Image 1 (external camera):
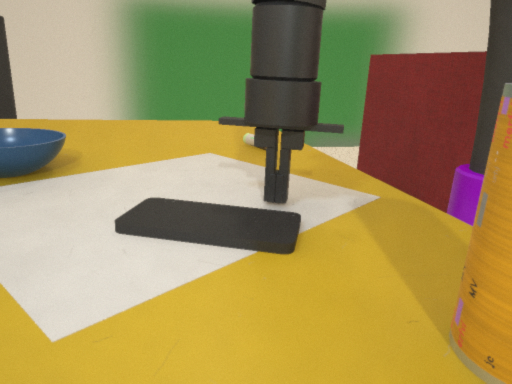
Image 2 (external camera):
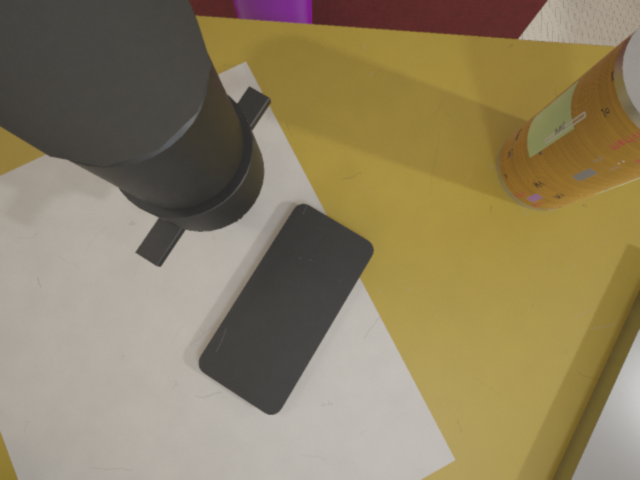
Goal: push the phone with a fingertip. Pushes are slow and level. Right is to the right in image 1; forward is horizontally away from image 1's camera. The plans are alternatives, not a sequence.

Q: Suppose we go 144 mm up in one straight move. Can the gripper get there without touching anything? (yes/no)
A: yes

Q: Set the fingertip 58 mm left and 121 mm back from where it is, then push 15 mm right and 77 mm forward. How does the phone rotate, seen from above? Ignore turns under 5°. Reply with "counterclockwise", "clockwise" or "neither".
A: counterclockwise

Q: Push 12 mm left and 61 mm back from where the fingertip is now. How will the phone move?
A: It slides, and turns clockwise by about 20° (seen from above).

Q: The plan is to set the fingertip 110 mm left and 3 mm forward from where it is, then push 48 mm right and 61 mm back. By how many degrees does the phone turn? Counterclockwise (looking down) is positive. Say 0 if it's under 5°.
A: 17

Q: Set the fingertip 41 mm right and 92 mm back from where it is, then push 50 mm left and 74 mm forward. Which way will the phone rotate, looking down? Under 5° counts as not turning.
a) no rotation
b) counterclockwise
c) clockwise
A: b

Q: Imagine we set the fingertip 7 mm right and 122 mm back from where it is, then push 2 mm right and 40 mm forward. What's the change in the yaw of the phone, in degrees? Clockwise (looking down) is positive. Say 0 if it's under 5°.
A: -19
